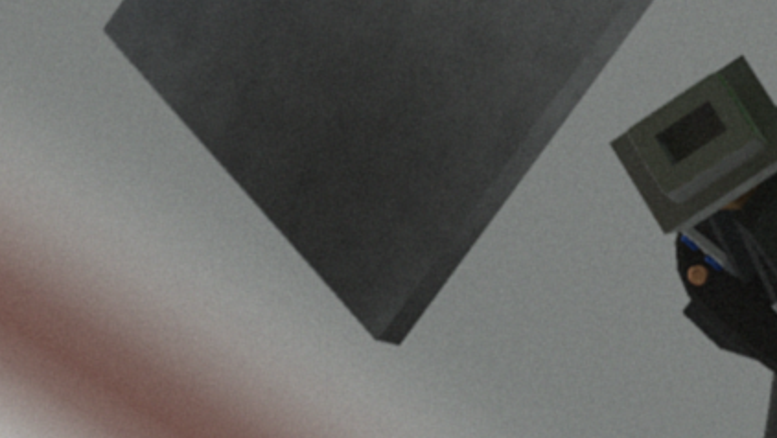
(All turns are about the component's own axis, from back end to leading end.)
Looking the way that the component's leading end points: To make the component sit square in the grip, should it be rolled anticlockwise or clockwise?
Clockwise
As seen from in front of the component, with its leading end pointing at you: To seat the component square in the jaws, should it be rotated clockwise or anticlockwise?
Anticlockwise
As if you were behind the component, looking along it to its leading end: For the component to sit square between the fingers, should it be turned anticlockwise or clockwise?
Clockwise
